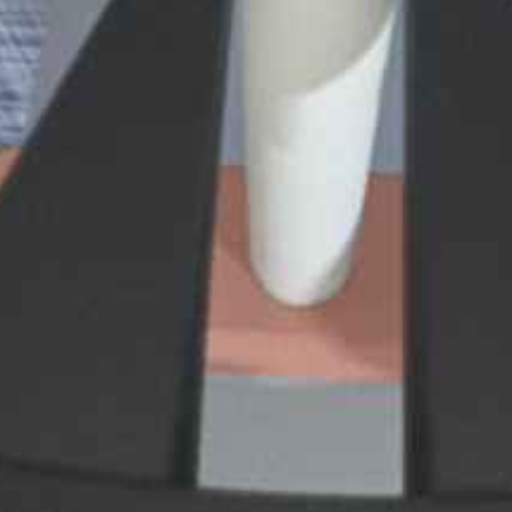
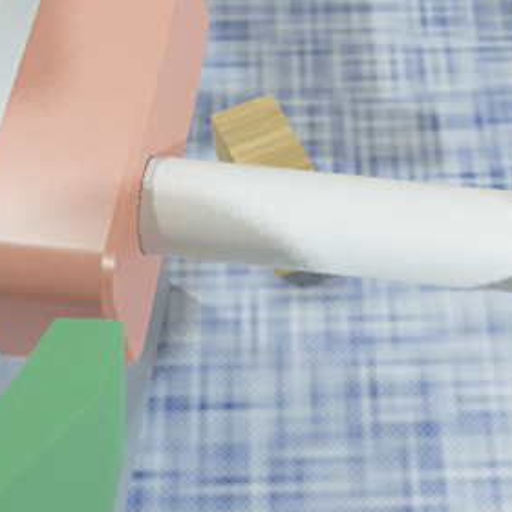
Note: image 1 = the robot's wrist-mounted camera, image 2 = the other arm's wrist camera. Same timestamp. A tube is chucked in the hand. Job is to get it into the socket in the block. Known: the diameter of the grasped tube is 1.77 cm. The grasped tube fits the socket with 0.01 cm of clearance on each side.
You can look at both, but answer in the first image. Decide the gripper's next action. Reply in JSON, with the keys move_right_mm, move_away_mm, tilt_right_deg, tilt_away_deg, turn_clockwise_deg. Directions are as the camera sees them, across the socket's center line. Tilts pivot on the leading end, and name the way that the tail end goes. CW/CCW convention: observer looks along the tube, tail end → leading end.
{"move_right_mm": 0.1, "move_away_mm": 0.0, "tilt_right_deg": -1, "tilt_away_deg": 0, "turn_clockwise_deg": 0}
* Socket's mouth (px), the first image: (301, 261)
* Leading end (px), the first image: (301, 260)
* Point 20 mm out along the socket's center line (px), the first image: (303, 217)
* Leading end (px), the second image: (151, 205)
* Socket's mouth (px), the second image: (149, 205)
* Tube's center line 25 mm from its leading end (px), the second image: (290, 219)
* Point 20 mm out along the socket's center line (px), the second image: (260, 216)
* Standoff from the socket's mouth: 0 mm
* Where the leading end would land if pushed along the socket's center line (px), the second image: (150, 205)
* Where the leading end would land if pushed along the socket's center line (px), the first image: (301, 260)

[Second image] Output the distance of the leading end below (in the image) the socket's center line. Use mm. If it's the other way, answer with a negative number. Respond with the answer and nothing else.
0

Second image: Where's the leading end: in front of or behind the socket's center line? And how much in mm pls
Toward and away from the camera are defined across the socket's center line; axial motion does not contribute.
0 mm
